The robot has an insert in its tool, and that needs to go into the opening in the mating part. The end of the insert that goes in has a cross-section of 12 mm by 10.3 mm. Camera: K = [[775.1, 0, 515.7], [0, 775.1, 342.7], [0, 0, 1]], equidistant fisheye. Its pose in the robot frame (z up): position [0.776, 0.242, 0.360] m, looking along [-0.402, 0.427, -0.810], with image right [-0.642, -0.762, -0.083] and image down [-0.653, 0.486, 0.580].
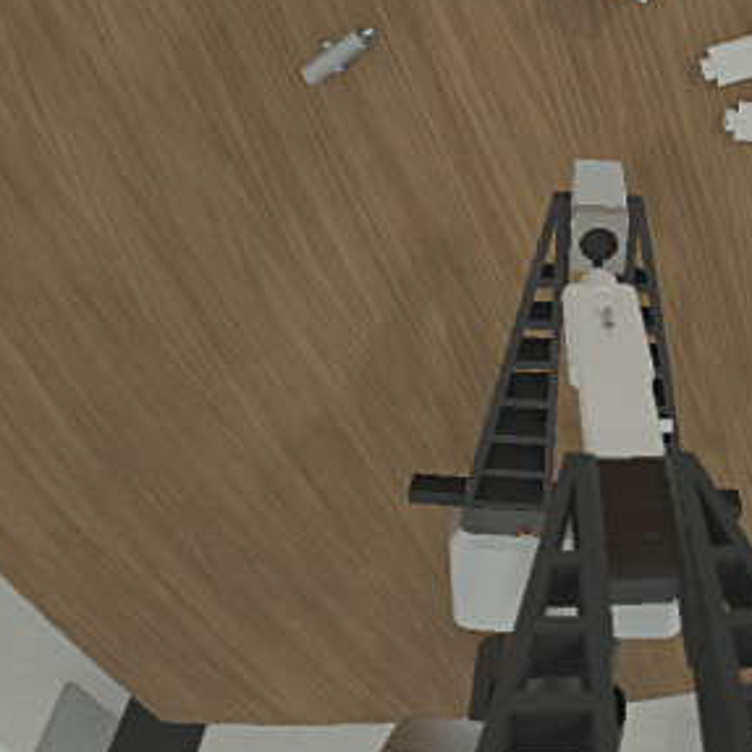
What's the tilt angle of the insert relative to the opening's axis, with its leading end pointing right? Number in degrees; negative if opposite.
-4

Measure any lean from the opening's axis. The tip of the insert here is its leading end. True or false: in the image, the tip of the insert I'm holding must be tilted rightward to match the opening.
True

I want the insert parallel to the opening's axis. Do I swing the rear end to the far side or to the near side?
Near side

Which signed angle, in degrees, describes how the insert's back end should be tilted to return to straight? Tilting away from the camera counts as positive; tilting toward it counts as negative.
-2°

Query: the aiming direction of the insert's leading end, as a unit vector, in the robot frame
[0.08, 0.05, -1.00]

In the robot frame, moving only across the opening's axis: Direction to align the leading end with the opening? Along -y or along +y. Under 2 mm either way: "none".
-y

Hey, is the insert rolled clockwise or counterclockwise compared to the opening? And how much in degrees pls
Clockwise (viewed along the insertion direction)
0°

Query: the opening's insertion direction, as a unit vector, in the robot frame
[0.01, 0.01, -1.00]

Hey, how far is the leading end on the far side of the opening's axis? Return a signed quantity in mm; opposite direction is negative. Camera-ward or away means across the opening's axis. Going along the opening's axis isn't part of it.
6
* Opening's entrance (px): (599, 244)
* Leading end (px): (597, 285)
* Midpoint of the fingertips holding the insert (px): (627, 469)
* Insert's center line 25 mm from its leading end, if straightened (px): (598, 340)
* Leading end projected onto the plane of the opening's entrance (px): (596, 263)
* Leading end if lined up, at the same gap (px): (599, 266)
